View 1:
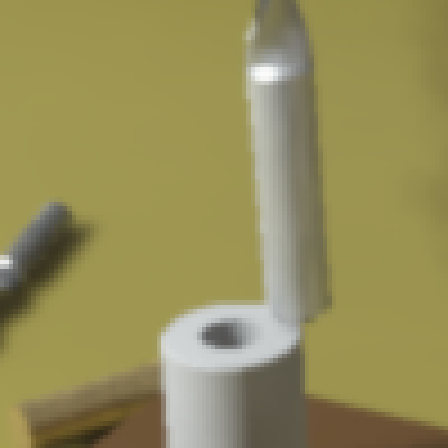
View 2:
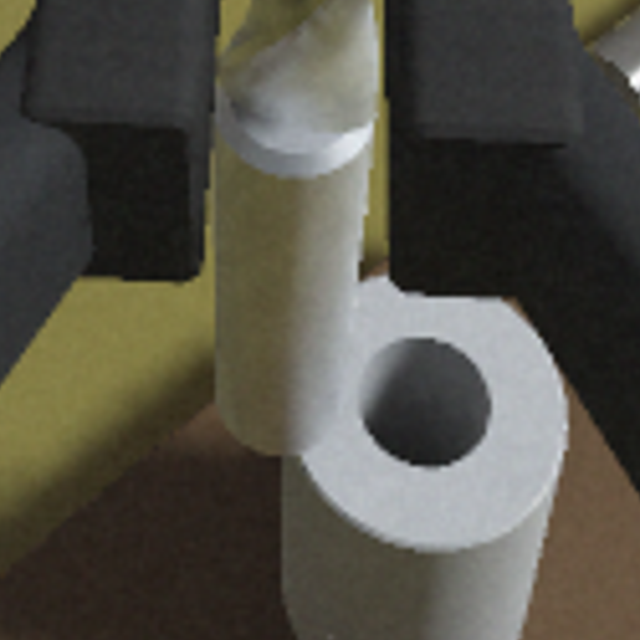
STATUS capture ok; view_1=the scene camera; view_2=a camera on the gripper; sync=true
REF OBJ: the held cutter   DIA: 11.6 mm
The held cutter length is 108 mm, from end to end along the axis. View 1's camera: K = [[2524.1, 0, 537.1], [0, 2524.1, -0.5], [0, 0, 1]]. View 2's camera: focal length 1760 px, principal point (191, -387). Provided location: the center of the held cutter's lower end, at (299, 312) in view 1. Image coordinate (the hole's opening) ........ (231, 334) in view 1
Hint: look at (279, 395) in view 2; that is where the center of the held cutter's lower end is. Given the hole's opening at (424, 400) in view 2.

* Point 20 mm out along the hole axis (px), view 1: (226, 233)
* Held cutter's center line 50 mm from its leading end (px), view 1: (279, 53)
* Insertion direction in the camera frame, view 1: [0.01, 0.94, 0.34]
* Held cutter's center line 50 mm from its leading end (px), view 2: (295, 82)
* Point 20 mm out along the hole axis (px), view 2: (437, 285)
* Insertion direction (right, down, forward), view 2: [0.03, 0.76, 0.65]
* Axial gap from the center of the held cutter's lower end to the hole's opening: 1.5 mm
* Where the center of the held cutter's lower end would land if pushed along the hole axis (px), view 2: (279, 403)
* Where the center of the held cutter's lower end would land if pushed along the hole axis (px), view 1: (300, 319)

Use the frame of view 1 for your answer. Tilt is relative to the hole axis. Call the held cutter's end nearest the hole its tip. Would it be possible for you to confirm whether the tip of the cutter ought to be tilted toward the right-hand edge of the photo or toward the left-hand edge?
It ought to be tilted toward the left-hand edge.

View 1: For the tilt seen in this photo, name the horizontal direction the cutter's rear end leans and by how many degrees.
Left, 1.6°

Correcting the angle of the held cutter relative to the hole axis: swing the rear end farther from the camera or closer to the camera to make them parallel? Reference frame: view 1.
Closer

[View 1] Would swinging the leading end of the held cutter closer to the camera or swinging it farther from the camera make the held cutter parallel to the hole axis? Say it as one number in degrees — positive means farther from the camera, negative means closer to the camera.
1.8

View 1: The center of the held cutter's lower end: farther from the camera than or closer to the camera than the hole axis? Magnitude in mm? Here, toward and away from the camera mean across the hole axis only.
Farther, 4.0 mm

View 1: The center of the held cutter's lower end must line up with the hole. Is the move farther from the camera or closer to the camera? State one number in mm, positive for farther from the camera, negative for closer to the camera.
-4.0
